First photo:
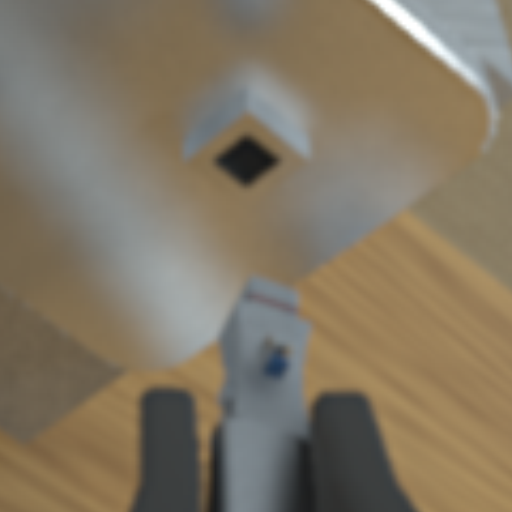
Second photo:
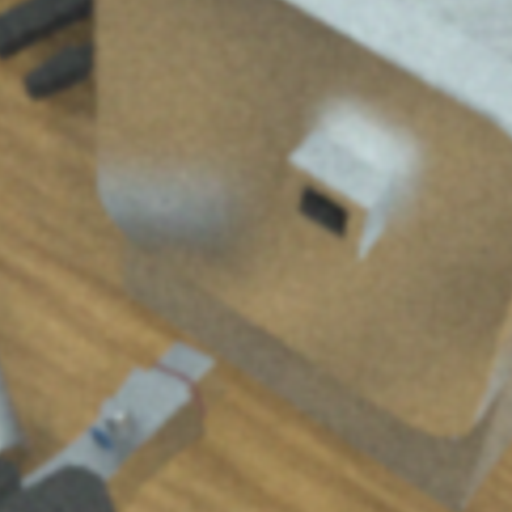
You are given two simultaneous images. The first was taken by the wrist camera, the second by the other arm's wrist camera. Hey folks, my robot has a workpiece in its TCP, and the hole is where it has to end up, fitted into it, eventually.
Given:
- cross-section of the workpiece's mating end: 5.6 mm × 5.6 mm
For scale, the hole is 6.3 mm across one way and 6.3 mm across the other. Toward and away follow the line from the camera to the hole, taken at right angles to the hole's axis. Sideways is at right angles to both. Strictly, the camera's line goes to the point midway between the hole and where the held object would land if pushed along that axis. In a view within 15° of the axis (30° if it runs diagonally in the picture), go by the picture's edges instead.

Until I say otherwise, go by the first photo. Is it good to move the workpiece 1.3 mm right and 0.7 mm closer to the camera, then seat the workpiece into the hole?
Not yet. That move goes the wrong way. Tilt the workpiece's tail end 2 degrees right and 2 degrees farther from the camera, pivoting on its tip. Roll it 24 degrees clockwise, as seen from its tail end. Move the workpiece 1.3 mm left and 0.7 mm closer to the camera. Then guide it straight in.
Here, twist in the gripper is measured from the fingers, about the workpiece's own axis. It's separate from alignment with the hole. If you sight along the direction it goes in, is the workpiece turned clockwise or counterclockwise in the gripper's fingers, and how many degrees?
Clockwise, 20 degrees
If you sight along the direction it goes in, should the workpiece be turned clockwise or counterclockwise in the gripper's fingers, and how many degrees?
Counterclockwise, 20 degrees
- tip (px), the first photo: [264, 299]
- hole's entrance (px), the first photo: [246, 161]
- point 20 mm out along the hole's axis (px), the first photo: [250, 267]
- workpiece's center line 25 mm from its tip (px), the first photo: [261, 465]
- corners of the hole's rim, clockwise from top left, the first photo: [209, 161], [247, 131], [284, 160], [246, 189]
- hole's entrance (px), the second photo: [323, 211]
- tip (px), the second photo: [202, 367]
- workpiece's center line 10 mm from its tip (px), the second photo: [140, 431]
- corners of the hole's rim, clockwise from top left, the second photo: [303, 181], [349, 210], [343, 241], [298, 212]
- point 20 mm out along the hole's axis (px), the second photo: [218, 332]
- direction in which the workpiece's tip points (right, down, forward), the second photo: [0.64, -0.61, 0.47]
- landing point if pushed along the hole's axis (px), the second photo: [334, 215]
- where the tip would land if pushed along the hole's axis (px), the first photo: [258, 164]
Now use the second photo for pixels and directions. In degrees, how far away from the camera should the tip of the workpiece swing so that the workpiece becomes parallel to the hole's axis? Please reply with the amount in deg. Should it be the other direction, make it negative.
1
